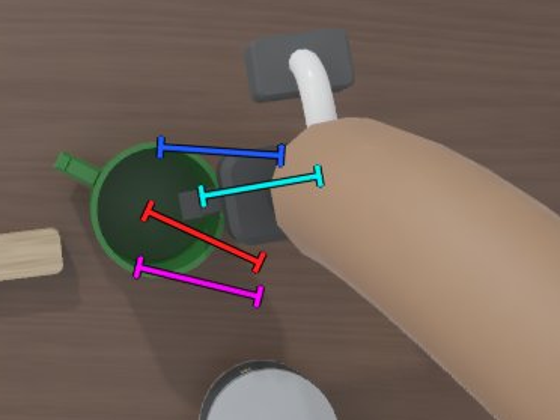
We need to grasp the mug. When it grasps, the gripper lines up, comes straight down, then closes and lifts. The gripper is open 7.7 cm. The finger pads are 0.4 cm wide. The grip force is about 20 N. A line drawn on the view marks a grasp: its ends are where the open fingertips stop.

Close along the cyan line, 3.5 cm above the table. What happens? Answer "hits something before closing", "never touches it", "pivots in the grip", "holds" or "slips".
holds
